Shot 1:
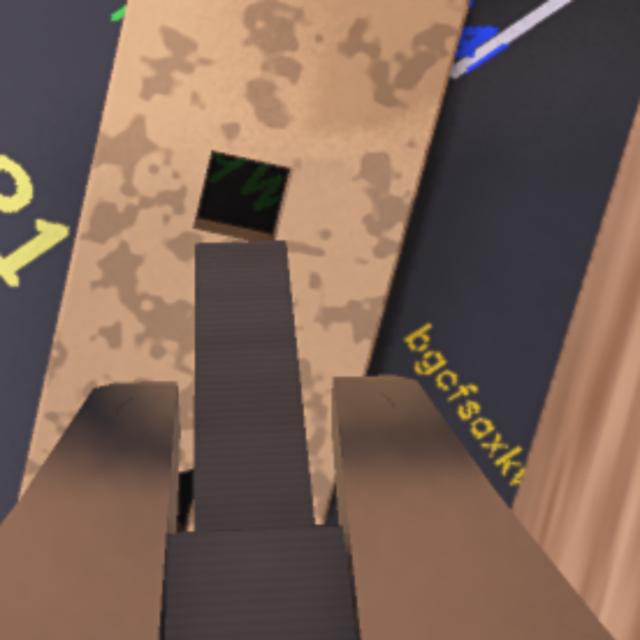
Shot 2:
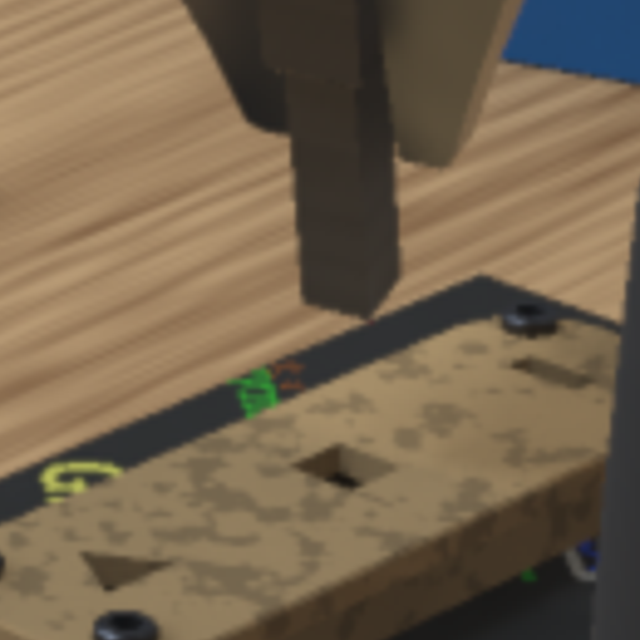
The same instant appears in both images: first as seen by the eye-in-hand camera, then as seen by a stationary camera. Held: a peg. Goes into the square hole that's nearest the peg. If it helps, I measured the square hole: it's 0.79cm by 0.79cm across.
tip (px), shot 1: (241, 276)
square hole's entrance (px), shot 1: (243, 198)
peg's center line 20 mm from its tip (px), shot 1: (250, 472)
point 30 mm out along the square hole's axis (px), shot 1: (242, 335)
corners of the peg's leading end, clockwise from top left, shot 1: (194, 242), (286, 239), (285, 309), (197, 312)
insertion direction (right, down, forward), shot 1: [-0.03, -0.22, 0.97]
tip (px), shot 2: (352, 291)
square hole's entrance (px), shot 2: (345, 466)
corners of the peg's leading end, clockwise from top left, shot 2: (334, 261), (402, 278), (369, 322), (302, 305)
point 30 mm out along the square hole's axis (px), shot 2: (361, 176)
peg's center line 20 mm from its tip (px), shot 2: (340, 122)
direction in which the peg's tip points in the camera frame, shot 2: [0.12, 0.75, 0.65]
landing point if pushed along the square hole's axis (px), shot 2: (342, 467)
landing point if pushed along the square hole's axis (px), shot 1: (241, 202)
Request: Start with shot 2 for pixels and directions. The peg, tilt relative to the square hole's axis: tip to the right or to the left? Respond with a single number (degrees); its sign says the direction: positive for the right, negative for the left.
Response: +5
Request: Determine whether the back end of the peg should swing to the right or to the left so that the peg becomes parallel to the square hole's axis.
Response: right
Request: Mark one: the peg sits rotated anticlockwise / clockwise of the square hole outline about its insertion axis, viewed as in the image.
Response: anticlockwise
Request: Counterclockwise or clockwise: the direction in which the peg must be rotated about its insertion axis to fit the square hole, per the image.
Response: clockwise
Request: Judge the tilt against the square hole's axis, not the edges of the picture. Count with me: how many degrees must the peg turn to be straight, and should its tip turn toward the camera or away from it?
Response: 16 degrees, toward the camera.
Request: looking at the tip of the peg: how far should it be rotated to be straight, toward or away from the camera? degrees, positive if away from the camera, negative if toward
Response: -16°
